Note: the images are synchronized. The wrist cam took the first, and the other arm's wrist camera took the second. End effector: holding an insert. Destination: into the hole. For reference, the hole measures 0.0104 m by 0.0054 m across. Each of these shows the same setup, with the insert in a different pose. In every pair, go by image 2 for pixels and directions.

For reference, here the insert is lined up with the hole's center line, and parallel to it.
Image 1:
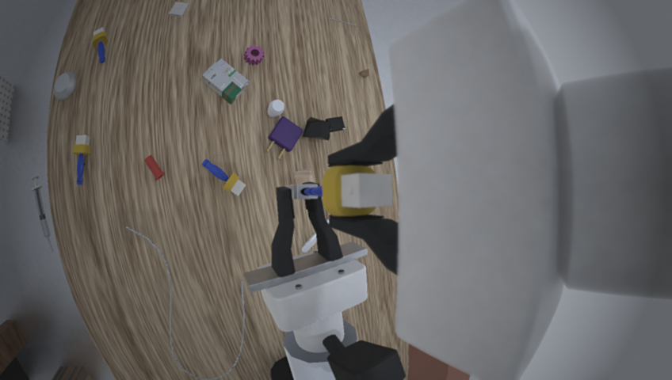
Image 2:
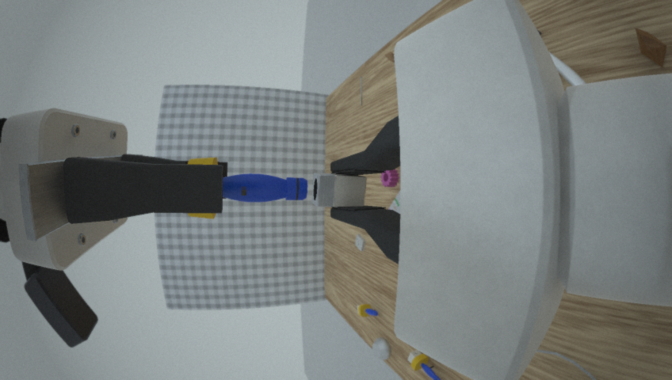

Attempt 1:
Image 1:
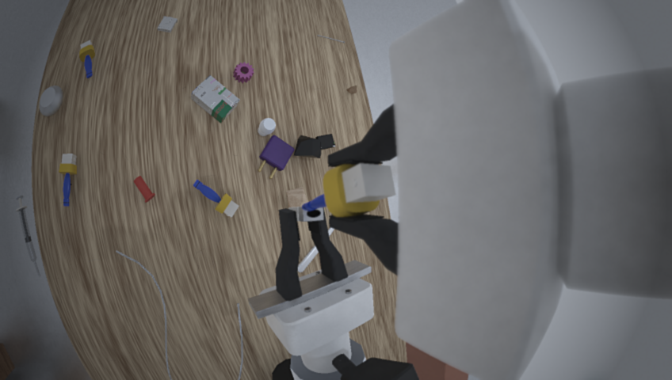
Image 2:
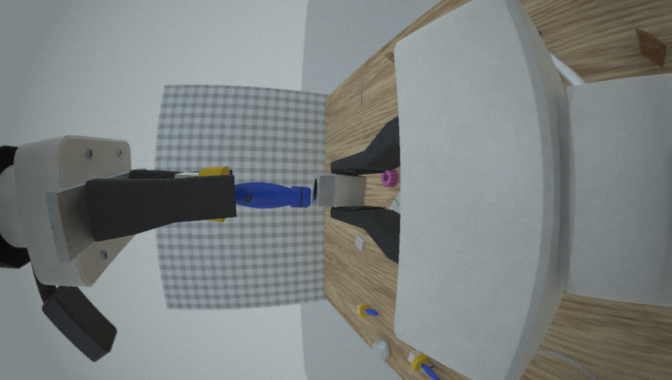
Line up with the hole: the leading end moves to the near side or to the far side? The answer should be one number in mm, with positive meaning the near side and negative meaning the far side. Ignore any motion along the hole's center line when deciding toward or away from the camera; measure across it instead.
5

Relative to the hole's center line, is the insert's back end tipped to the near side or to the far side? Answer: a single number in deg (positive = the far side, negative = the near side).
8

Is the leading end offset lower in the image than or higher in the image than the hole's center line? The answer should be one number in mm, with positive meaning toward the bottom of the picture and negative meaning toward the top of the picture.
4
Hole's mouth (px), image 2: (315, 189)
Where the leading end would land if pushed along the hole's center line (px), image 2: (312, 197)
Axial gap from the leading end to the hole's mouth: 1 mm

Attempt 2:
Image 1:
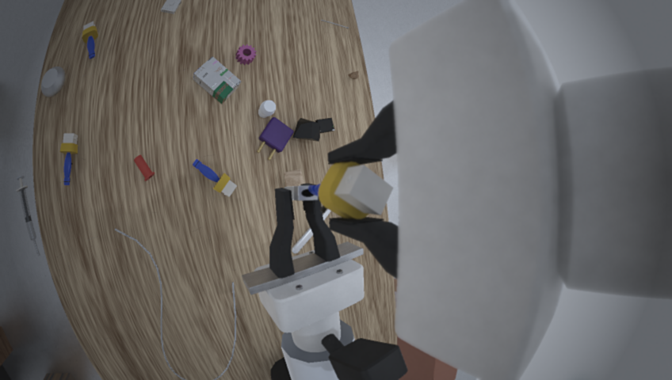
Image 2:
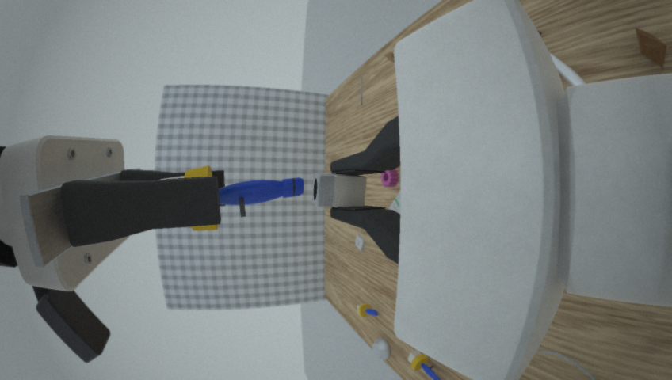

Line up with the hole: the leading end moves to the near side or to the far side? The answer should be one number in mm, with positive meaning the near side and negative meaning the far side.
1

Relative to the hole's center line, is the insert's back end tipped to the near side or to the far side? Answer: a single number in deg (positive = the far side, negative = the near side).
1

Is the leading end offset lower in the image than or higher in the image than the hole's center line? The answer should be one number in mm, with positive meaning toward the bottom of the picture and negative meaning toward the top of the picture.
-1
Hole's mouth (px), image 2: (315, 189)
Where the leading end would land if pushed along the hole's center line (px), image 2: (314, 186)
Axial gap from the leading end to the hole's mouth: 6 mm
